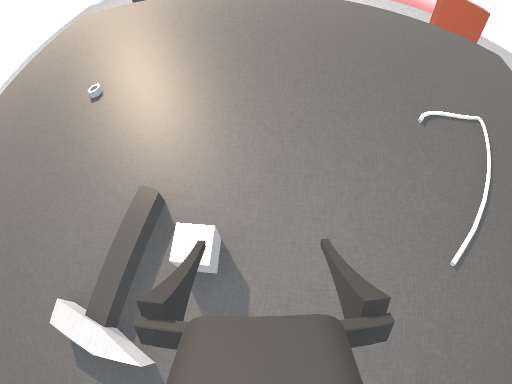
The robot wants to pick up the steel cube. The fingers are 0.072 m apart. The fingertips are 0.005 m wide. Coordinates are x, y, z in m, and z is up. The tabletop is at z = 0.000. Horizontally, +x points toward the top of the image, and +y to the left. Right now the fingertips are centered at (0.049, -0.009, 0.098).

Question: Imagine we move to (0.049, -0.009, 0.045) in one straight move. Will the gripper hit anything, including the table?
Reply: No.

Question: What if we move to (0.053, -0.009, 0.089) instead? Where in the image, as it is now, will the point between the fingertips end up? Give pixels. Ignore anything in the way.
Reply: (263, 241)

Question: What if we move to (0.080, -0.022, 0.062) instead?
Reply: (279, 219)

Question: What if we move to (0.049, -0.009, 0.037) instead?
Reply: (263, 264)

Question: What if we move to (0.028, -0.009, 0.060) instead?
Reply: (263, 286)
